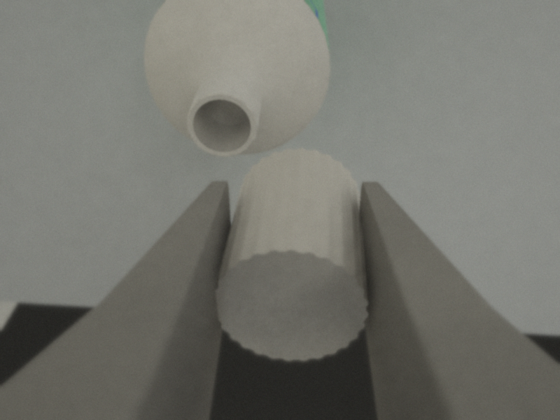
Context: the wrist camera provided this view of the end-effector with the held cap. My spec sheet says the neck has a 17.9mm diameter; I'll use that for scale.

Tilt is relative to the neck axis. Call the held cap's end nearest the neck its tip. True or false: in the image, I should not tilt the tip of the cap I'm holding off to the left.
False
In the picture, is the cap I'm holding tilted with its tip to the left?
No
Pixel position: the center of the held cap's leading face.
[299, 201]
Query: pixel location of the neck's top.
[221, 126]
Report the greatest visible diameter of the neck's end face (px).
72 px
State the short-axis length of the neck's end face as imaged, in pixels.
63 px
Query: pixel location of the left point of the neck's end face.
[186, 121]
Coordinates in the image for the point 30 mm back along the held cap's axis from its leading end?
[290, 308]
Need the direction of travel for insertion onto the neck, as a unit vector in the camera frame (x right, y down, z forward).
[0.03, -0.58, 0.82]
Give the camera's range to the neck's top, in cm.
13.7 cm
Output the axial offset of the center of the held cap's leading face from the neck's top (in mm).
32.5 mm
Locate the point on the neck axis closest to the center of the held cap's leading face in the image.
[202, 198]
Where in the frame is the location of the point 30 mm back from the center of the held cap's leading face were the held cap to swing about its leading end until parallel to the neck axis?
[298, 309]
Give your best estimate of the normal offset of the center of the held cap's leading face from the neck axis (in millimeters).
19.8 mm
